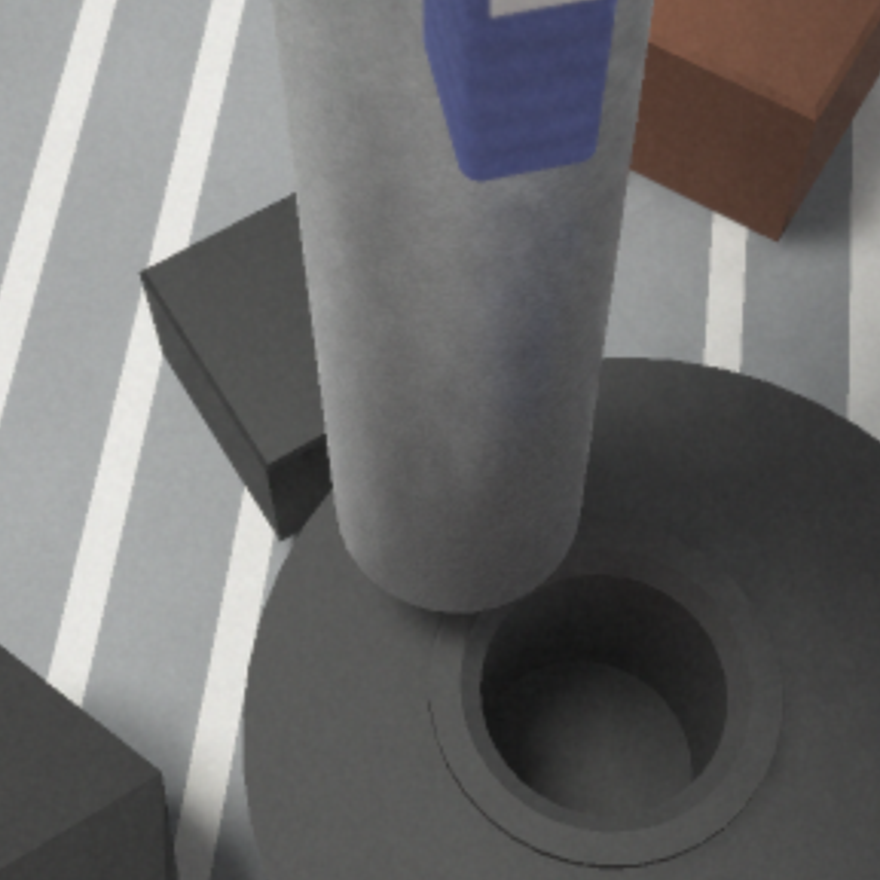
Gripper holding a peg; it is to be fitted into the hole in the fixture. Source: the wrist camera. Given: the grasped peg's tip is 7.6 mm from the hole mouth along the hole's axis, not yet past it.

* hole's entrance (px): [605, 684]
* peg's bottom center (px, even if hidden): [458, 507]
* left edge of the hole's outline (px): [481, 665]
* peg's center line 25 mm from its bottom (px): [459, 380]
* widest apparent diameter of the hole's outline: 253 px
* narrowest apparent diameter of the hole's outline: 238 px
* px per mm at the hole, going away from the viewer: 9.9
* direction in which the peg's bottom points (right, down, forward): [0.01, 0.53, 0.85]
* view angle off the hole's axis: 18°
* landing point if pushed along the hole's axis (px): [457, 536]

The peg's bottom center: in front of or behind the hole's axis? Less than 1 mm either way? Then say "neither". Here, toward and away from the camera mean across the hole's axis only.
behind

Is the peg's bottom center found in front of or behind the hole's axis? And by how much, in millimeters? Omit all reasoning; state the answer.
behind, 13 mm

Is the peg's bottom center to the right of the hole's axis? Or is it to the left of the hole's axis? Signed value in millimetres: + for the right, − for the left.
-17

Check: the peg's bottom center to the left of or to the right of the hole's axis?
left

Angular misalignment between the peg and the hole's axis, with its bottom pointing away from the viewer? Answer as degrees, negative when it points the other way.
-2

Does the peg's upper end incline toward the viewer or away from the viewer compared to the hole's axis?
away

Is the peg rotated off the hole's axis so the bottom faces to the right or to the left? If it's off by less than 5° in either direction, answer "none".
none

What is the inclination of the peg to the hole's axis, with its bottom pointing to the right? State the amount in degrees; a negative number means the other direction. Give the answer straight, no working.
1
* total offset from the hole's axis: 21 mm
